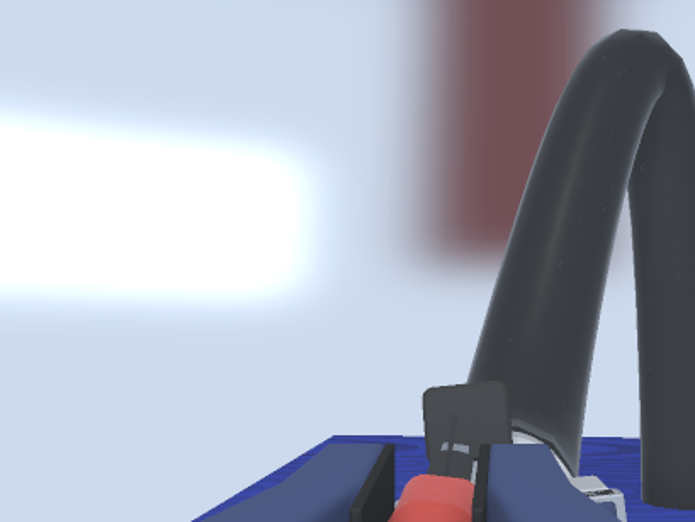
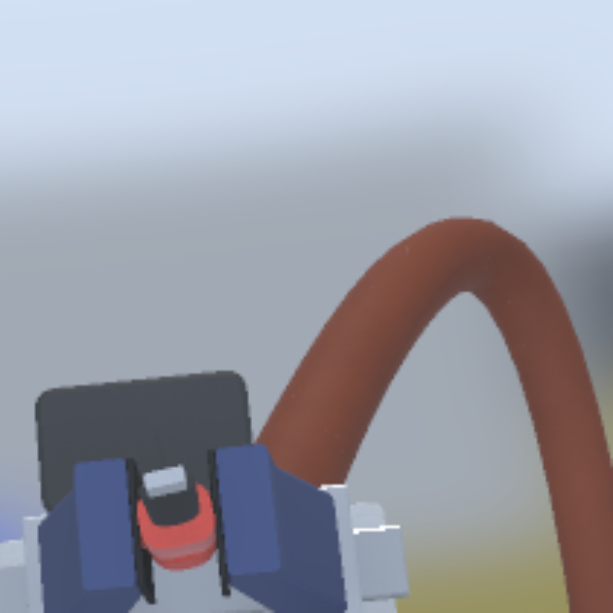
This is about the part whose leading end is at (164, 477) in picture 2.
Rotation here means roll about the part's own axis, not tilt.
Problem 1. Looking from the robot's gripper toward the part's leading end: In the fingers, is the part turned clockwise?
Yes
